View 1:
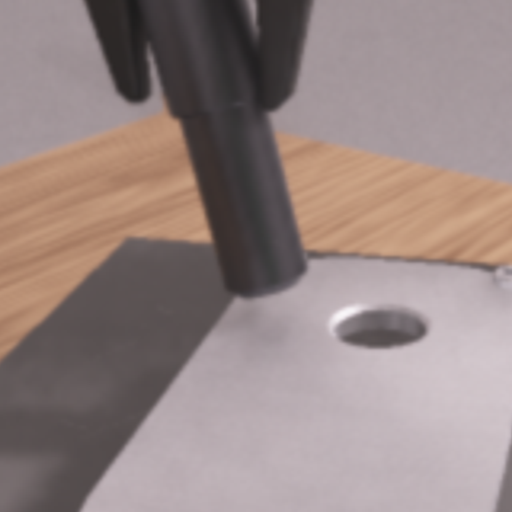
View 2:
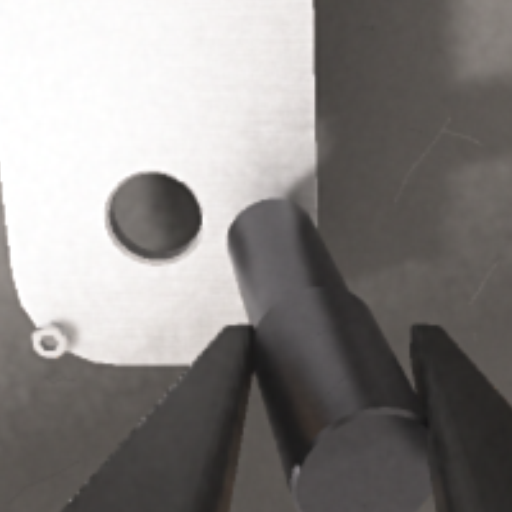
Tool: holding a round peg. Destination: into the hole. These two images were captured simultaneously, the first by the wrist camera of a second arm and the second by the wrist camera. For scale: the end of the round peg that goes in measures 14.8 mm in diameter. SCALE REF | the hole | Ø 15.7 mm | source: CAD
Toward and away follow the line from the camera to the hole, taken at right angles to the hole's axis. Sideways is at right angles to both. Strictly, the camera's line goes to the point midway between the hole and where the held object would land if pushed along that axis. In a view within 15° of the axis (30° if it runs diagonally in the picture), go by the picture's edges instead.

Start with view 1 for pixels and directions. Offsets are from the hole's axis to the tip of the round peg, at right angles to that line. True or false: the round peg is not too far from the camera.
False
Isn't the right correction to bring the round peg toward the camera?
Yes
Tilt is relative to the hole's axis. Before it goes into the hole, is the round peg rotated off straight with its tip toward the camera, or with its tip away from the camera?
It's rotated with its tip toward the camera.
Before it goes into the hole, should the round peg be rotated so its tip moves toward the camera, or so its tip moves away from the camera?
It should be rotated so its tip moves away from the camera.
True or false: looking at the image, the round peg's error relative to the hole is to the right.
False
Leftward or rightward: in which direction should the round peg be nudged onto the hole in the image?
Rightward
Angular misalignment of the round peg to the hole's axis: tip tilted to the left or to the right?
Right
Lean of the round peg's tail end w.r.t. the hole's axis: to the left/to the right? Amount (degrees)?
12 degrees left
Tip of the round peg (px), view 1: [269, 287]
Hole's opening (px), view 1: [379, 325]
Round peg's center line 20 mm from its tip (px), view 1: [239, 173]
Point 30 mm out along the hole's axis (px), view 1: [379, 152]
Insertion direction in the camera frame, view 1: [0.03, 0.88, 0.47]
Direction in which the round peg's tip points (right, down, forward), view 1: [0.24, 0.92, 0.31]
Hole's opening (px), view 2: [154, 218]
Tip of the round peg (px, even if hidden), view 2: [269, 234]
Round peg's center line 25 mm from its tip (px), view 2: [303, 316]
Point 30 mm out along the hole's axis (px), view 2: [114, 295]
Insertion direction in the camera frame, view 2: [0.00, -0.28, 0.96]
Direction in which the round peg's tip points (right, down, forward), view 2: [-0.25, -0.38, 0.89]
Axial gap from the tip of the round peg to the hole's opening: 5 mm
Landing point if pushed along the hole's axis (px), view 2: [271, 224]
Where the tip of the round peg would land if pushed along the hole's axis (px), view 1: [270, 312]
